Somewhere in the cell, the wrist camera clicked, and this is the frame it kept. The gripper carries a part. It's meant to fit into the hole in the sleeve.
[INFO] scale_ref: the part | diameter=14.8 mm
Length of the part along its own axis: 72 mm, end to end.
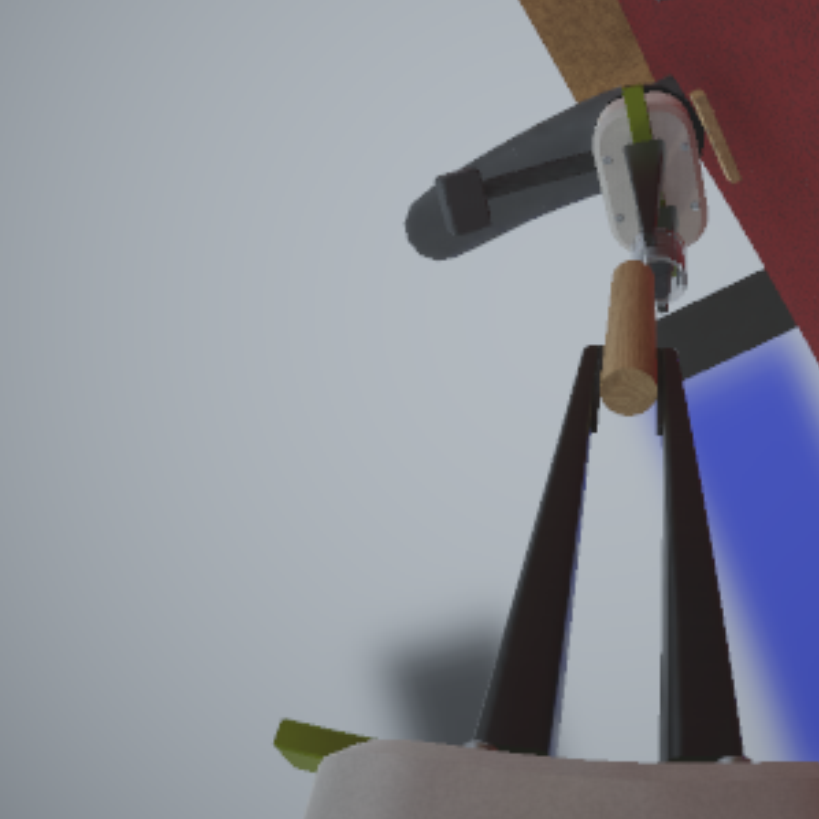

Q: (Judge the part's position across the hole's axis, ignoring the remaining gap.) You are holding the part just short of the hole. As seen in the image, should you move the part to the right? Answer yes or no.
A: Yes

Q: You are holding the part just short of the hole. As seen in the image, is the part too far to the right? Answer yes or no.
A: No

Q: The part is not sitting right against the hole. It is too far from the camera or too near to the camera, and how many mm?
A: Too near to the camera, by 5 mm.

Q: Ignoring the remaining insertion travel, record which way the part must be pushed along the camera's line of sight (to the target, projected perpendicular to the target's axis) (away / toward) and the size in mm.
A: Away, 5 mm
